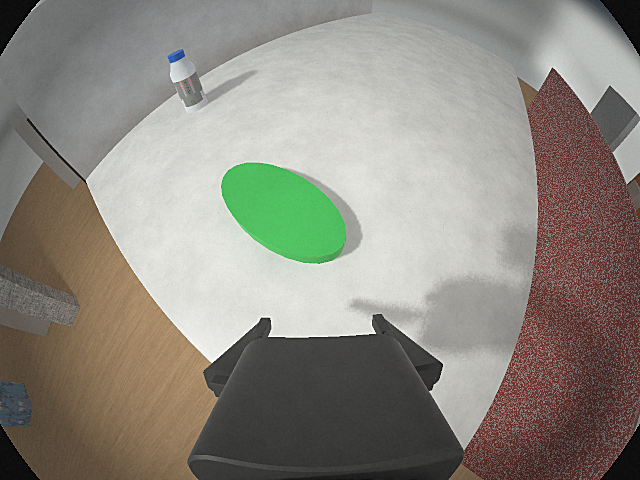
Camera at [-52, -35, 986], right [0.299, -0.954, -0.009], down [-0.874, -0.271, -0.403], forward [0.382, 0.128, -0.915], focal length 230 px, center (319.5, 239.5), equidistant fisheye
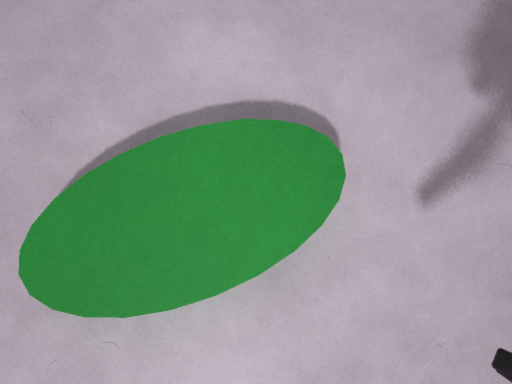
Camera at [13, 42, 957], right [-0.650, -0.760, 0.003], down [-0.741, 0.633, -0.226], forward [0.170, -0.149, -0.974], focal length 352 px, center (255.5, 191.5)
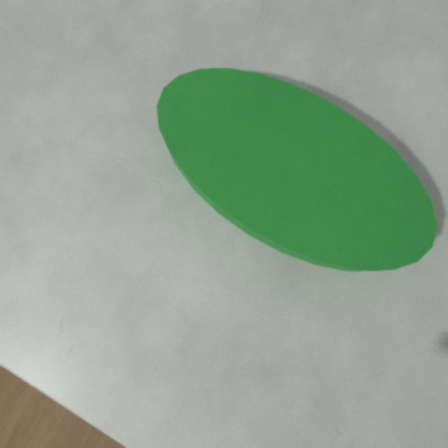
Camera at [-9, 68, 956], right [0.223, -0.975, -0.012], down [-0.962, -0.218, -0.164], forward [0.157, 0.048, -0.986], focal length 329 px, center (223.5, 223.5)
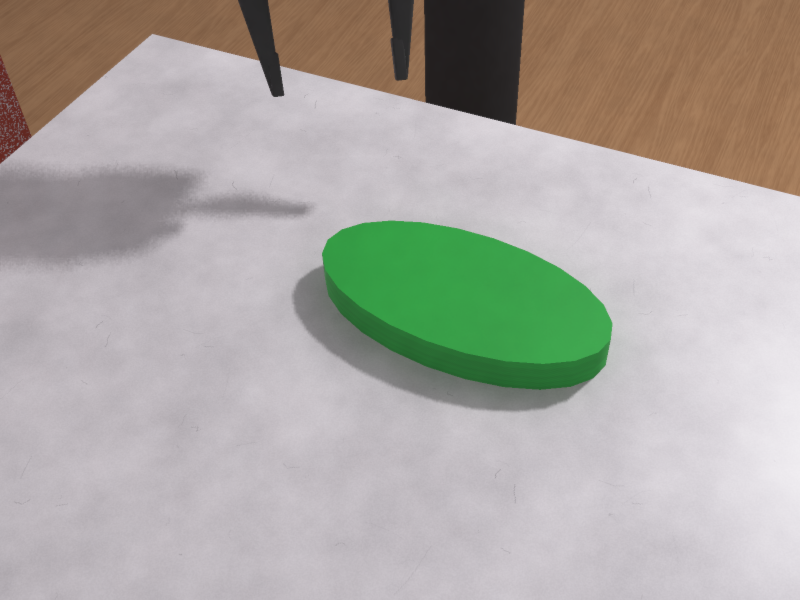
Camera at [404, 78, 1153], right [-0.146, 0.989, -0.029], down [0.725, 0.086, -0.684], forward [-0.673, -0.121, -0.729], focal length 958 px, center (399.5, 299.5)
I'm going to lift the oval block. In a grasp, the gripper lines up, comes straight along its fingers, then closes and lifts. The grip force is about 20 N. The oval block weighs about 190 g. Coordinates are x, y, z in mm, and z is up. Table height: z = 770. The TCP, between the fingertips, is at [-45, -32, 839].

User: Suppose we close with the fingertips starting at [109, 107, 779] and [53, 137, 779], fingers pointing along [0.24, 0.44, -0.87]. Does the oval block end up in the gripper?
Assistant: No.
